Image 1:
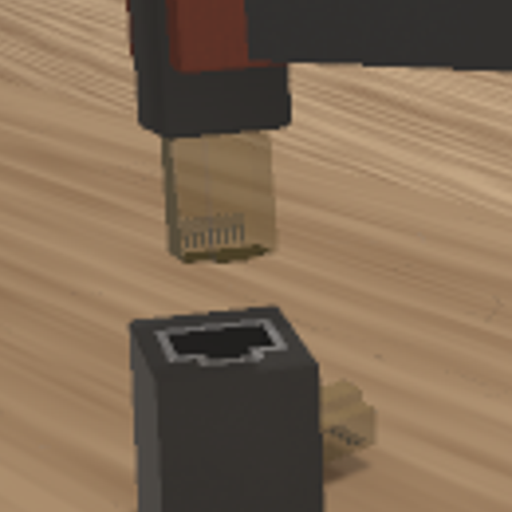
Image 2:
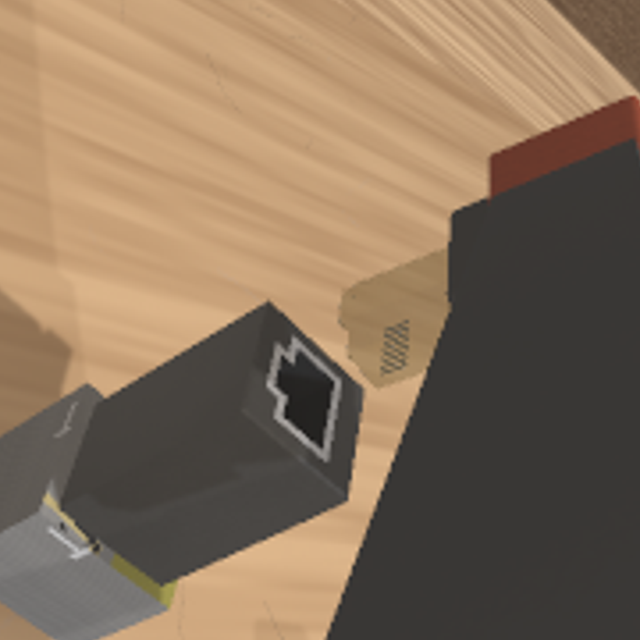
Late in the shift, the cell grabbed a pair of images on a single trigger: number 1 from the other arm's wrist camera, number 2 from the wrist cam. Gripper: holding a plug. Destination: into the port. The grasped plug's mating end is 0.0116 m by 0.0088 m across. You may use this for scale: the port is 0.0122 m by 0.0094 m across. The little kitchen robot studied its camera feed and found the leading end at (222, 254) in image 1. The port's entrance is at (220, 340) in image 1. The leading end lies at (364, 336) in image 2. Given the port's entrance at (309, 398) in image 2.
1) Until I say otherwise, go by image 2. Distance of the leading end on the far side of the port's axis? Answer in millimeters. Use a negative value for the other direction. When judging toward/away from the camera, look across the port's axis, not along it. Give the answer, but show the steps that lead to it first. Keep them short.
Image 2: leading end at (364, 336), port at (309, 398)
Image 1: leading end at (222, 254), port at (220, 340)
Let g be the gap along the axis, d the offset away from image 2's camera, and s the offset downward in image 2
s ≈ -3.4 mm
In image 2 it looks 9.1 mm out along the axis: 0.84 g + 0.55 d + 0.01 s = 9.1
In image 1 it looks 0.8 mm across the axis (right is positive): -0.93 d + 0.36 s = 0.8
Solving: g = 12.3 mm, d = -2.2 mm
Final answer: -2.2
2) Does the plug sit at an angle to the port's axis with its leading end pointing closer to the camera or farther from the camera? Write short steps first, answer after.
If it were straight, the plug would be seen about 60° from end-on
It's seen about 65° from end-on
Its back end leans 65 - 60 = 5° farther from the camera, so its leading end points closer to the camera
Final answer: closer
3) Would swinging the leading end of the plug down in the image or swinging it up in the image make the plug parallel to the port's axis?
down
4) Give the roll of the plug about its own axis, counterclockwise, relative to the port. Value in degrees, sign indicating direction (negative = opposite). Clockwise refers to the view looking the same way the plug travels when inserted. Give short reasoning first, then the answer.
Across its leading end, its midline runs from (343, 313) to (383, 359)
Matched to the port, that would run from (344, 311) to (383, 361)
So it's rolled about 5° counterclockwise
Final answer: 5
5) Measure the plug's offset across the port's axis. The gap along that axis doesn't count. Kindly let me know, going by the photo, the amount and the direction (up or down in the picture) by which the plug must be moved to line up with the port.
Down, 3.4 mm
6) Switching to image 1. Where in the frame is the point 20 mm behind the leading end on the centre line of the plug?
(211, 85)
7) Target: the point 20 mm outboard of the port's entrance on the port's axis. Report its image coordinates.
(213, 181)
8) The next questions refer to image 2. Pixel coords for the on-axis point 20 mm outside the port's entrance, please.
(436, 329)
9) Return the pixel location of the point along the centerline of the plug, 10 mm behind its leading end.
(438, 308)
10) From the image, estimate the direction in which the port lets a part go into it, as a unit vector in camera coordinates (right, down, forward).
[-0.80, 0.48, 0.36]
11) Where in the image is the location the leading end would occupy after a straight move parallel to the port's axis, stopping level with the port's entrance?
(287, 378)
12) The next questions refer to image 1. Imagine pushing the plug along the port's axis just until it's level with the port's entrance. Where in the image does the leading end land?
(227, 352)
